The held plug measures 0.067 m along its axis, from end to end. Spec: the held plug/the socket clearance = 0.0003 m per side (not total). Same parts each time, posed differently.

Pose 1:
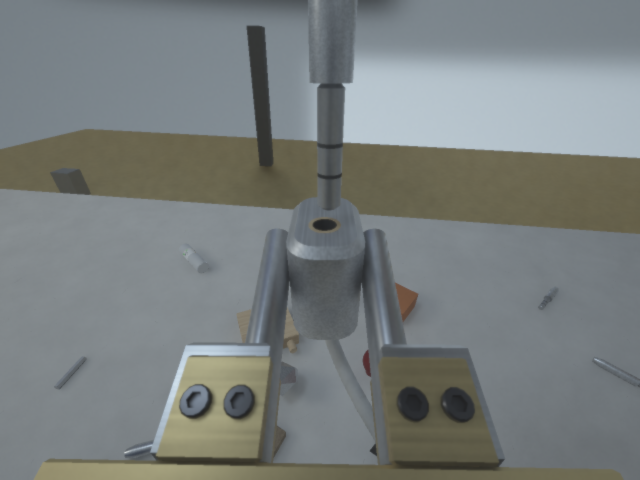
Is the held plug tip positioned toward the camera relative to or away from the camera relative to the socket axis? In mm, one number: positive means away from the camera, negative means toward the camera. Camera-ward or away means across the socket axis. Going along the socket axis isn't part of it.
1.8
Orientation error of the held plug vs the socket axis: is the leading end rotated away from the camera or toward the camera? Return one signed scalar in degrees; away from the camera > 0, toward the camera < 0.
-1

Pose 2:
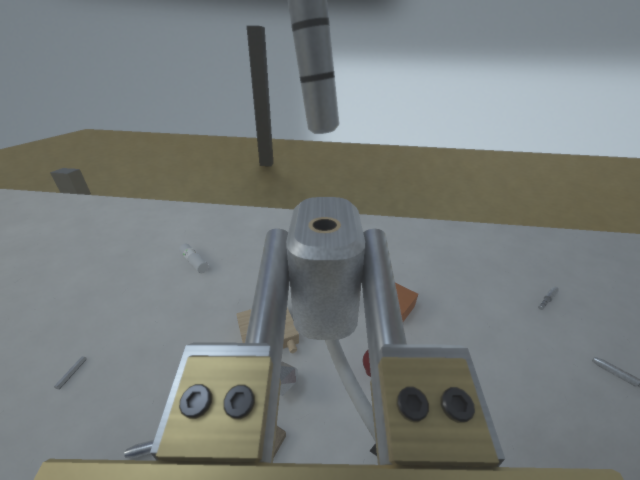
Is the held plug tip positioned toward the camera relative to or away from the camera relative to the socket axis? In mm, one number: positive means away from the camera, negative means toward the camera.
-9.1
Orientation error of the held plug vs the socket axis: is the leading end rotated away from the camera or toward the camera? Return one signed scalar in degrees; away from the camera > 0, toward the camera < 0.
0

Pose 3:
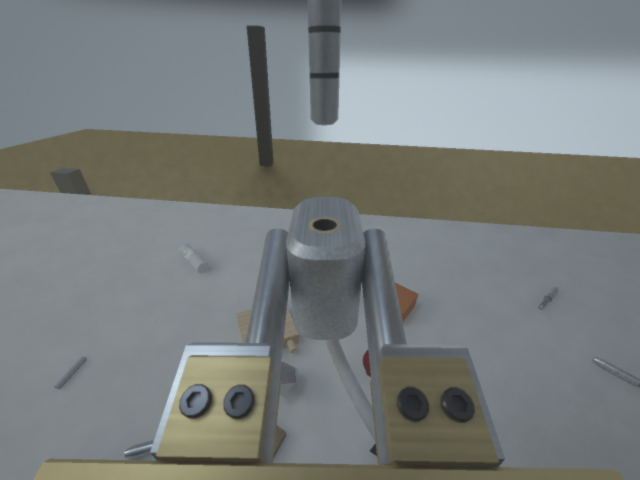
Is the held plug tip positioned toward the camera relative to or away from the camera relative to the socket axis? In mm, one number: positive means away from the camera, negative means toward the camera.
0.0
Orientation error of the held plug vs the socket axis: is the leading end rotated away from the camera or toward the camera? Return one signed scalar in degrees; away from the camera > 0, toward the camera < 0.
0

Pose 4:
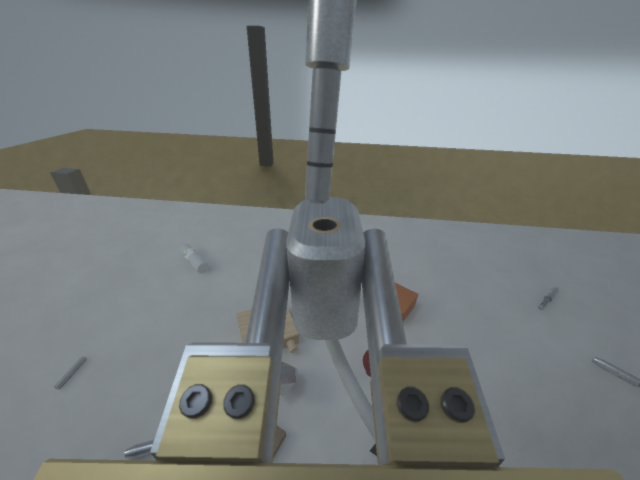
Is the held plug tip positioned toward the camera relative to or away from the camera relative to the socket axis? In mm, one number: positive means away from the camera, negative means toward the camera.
-2.6
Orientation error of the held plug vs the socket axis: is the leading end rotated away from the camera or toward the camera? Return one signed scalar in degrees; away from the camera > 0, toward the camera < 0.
-11
